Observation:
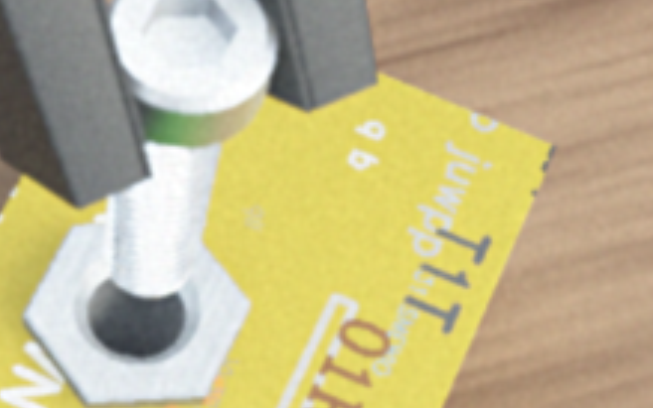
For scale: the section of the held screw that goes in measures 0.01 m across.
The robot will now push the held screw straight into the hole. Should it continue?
Yes. It's lined up and straight, so guide it straight in.
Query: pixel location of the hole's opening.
x=137, y=307
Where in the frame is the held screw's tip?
x=148, y=257
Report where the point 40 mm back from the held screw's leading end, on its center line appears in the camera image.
x=187, y=44
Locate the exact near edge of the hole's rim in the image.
x=129, y=351
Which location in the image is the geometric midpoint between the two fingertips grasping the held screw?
x=183, y=121
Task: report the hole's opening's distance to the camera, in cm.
22.8 cm
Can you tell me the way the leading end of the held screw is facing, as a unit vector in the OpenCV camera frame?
[-0.03, 0.41, 0.91]
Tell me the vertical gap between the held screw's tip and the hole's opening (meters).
0.0109 m
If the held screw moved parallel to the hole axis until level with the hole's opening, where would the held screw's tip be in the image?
x=140, y=304
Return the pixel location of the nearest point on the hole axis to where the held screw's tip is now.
x=145, y=261
